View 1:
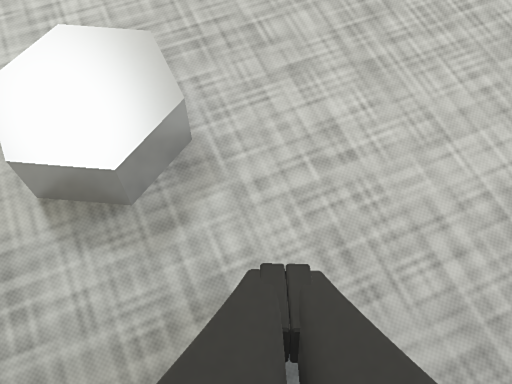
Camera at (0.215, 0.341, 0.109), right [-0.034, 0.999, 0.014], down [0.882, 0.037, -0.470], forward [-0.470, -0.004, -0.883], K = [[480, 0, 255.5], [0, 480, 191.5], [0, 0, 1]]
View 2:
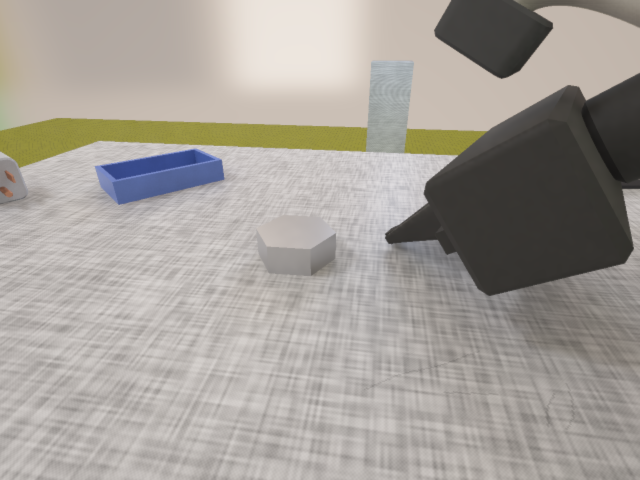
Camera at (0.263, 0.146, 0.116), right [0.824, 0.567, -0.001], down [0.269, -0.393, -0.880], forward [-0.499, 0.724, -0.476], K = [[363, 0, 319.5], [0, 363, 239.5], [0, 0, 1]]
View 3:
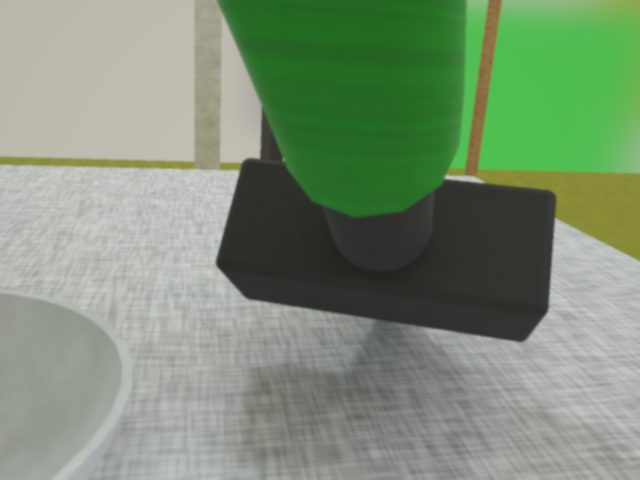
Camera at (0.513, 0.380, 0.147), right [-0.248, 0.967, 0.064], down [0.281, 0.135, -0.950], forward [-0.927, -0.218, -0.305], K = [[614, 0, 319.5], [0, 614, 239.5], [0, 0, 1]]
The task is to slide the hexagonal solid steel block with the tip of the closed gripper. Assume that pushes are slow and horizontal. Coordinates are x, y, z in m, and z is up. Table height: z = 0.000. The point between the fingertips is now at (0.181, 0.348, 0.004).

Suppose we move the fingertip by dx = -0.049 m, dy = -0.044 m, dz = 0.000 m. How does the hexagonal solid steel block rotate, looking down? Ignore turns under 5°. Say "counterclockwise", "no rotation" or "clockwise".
counterclockwise

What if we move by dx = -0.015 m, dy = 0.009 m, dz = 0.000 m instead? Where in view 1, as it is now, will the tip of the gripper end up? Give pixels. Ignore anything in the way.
(321, 220)
